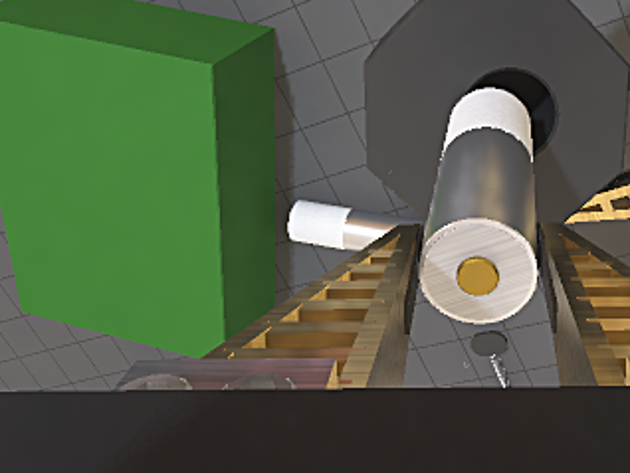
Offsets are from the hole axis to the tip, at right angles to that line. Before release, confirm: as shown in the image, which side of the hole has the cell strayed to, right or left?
Left
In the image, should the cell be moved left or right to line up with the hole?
Right
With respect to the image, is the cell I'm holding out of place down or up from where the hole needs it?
down
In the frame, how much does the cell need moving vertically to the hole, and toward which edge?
1.9 mm, toward the top edge
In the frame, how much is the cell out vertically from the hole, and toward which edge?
1.9 mm, toward the bottom edge
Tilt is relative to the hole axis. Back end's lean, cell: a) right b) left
b
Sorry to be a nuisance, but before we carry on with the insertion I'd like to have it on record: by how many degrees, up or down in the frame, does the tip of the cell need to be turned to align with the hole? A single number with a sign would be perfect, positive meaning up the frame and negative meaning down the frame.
-5°
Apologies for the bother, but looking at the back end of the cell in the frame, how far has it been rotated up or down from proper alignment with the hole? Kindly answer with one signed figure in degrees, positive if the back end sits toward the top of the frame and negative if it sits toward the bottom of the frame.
-5°
